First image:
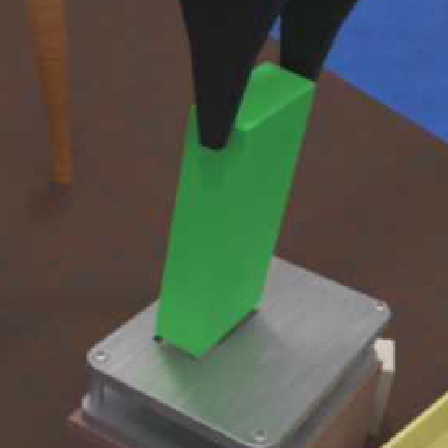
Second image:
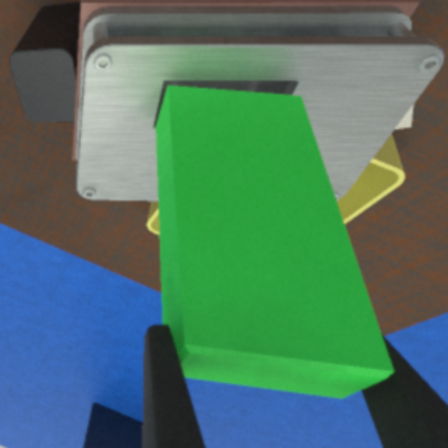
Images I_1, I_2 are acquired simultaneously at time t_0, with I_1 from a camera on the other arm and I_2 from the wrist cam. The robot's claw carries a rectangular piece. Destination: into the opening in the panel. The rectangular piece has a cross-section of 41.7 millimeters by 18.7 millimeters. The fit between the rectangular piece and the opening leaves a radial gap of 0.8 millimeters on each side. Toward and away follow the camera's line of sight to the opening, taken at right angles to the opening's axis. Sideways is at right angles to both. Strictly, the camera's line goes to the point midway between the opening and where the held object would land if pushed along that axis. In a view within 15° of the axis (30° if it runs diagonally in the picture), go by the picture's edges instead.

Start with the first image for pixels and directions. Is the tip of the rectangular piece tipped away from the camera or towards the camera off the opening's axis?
Away

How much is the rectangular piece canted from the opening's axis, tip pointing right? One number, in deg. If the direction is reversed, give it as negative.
-1

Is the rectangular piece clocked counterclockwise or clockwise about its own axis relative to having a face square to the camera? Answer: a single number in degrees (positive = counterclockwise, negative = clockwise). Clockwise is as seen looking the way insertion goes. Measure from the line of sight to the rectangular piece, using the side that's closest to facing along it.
-26

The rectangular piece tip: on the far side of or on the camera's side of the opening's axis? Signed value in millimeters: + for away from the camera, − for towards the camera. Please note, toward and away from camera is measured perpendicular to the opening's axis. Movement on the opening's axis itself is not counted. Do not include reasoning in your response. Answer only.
0.0
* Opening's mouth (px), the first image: (207, 324)
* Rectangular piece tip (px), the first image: (208, 319)
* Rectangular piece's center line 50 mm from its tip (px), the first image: (233, 202)
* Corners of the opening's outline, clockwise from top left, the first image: (150, 339), (213, 290), (259, 311), (200, 363)
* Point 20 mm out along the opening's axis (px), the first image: (215, 277)
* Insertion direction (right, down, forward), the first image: [-0.14, 0.79, 0.59]
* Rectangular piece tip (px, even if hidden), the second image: (223, 110)
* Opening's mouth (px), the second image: (221, 106)
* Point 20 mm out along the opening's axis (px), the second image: (236, 144)
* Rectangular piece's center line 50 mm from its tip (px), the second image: (244, 231)
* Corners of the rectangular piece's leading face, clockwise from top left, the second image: (170, 86), (294, 96), (273, 133), (159, 123)
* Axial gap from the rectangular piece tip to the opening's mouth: 2.4 mm
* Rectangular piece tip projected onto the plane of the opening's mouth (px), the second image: (222, 106)
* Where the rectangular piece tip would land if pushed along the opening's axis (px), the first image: (207, 324)

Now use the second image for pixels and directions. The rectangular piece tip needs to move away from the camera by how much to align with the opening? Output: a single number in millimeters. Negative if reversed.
0.0
